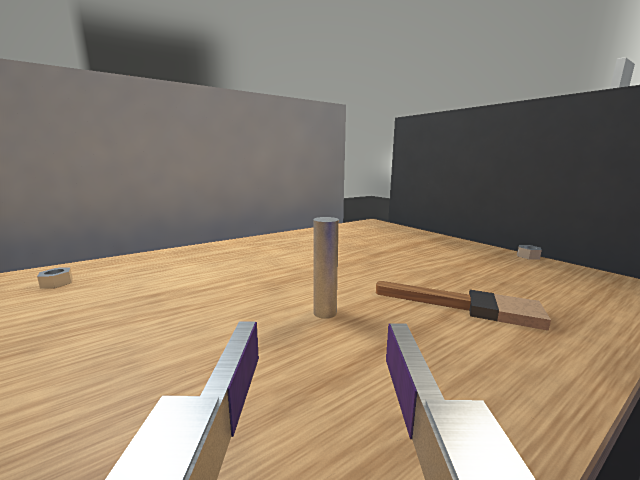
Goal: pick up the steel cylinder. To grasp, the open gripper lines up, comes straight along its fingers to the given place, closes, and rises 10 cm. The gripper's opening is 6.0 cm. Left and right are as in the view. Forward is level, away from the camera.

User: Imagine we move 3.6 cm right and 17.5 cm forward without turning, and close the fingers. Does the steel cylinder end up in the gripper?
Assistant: No.
